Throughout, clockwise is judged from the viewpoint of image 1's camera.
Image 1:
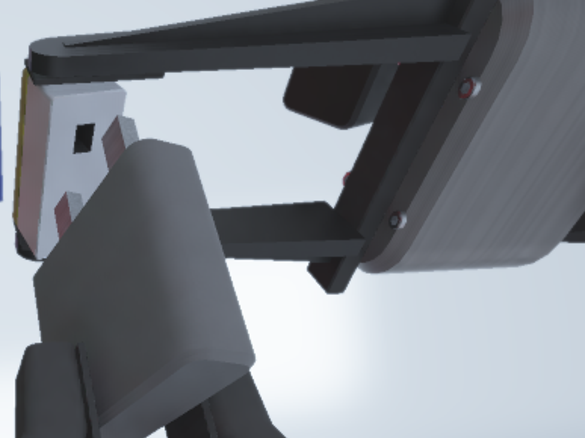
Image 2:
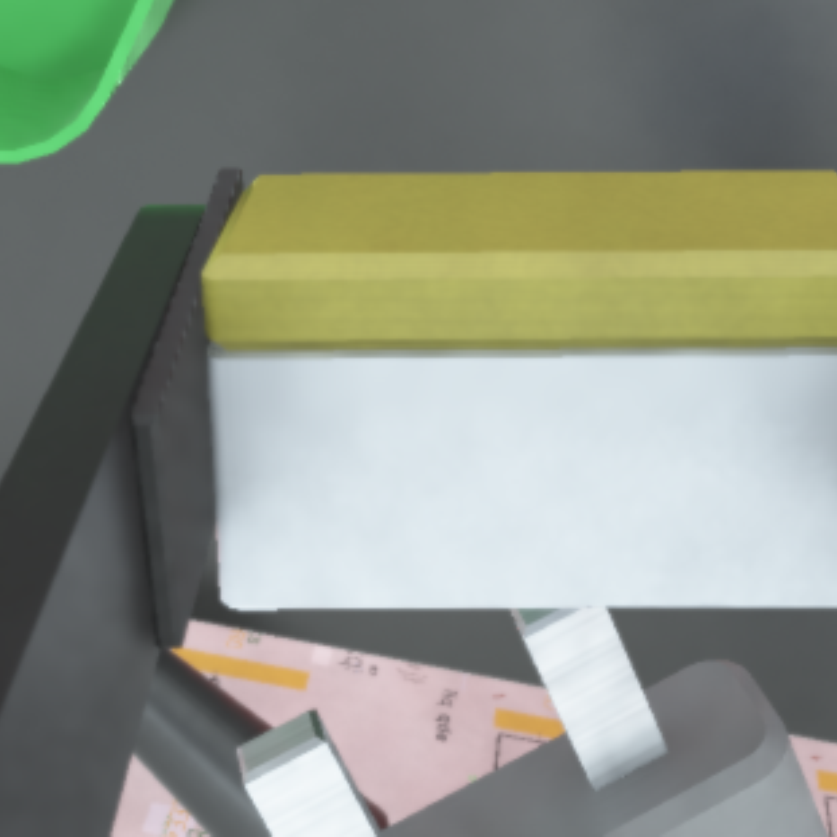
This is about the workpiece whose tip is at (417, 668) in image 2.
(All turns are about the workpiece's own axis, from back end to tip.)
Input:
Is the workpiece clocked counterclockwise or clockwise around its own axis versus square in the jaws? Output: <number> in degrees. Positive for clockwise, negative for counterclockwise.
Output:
15.6
